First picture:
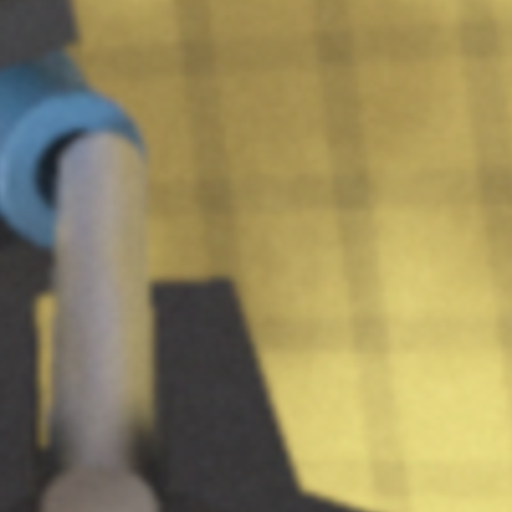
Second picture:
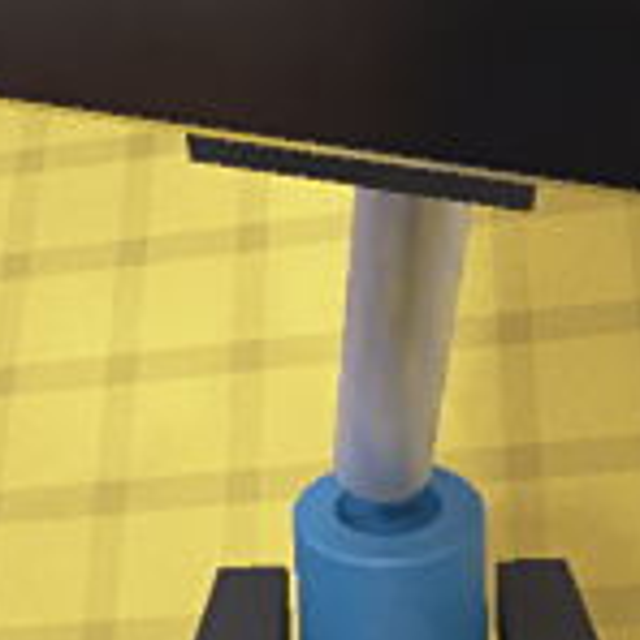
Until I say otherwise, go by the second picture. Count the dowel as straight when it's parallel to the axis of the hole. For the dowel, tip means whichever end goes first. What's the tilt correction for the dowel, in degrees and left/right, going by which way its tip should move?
5° right
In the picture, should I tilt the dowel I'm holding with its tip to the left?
No
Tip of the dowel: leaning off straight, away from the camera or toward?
Away
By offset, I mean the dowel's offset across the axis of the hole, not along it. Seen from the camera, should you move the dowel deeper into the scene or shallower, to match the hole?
Shallower
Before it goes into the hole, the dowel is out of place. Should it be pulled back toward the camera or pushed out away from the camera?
Pulled back
